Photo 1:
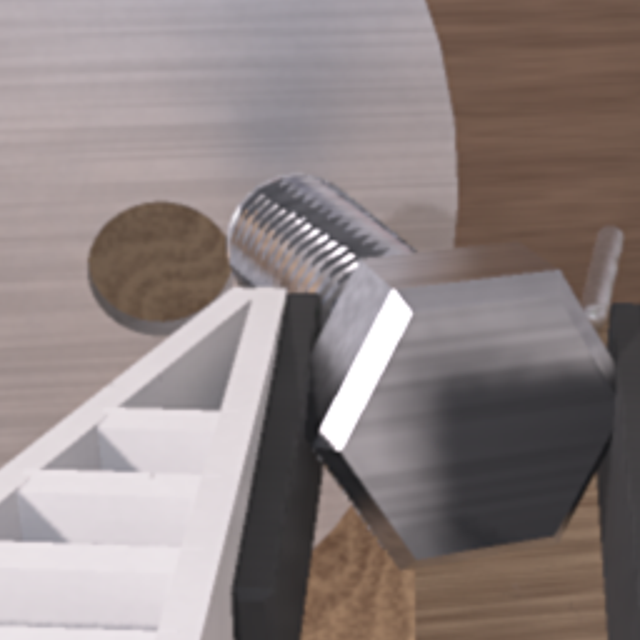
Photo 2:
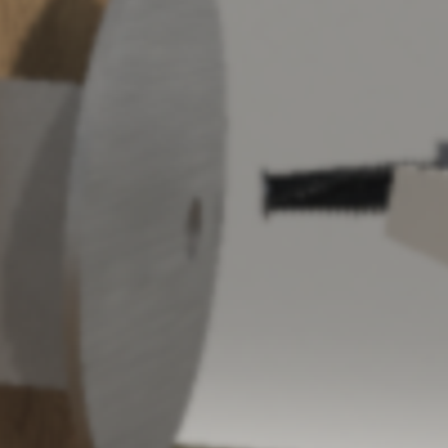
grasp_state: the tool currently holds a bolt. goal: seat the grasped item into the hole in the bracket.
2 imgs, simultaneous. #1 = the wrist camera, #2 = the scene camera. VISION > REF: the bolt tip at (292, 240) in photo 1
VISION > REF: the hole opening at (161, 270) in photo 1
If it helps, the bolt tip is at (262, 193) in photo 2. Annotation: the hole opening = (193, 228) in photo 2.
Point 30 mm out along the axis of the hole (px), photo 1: (169, 426)
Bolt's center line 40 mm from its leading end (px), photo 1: (454, 398)
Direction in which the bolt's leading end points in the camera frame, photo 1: [-0.34, -0.33, 0.88]
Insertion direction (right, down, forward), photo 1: [-0.16, -0.46, 0.88]
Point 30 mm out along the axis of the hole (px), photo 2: (334, 241)
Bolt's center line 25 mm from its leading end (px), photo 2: (380, 188)
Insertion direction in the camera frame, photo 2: [-0.99, -0.09, 0.12]
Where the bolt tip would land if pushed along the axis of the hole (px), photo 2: (208, 189)
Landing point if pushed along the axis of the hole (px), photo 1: (282, 190)
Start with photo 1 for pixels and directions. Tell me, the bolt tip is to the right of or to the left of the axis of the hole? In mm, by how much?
Right, 12 mm
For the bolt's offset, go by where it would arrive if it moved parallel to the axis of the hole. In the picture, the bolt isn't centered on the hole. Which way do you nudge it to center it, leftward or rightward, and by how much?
Leftward, 12 mm
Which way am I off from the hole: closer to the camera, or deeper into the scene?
Closer to the camera.
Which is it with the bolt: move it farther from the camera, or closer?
Move it farther from the camera, 6 mm.
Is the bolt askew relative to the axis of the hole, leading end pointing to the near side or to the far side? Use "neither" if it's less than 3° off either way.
Far side
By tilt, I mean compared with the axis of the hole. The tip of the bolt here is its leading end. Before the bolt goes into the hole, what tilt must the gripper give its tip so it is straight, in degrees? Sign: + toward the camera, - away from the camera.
+6°
